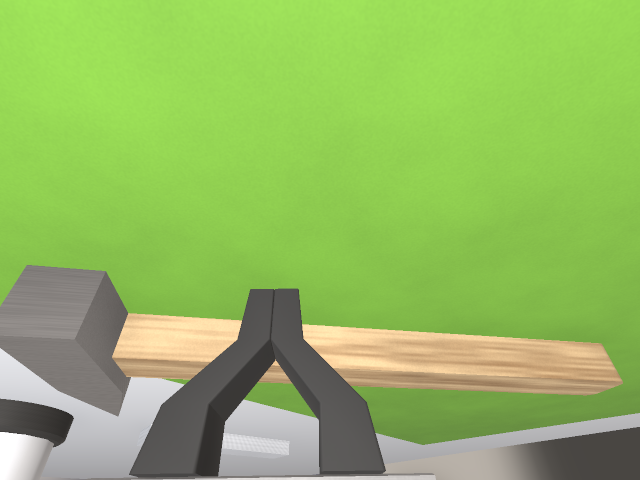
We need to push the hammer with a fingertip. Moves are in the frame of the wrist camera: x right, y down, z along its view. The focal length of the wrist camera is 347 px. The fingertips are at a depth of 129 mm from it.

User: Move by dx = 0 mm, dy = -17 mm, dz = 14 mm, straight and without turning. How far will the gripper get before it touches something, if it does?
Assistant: About 13 mm

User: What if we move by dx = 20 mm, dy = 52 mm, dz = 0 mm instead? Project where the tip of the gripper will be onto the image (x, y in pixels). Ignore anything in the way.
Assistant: [329, 442]

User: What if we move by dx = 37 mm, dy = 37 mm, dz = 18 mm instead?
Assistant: [369, 381]

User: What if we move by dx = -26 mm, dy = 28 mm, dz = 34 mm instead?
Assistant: [231, 349]

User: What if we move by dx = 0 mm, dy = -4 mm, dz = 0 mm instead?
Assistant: [276, 292]

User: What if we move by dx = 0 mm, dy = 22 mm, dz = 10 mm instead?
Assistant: [279, 352]

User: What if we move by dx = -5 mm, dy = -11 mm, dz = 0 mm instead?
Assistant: [263, 271]
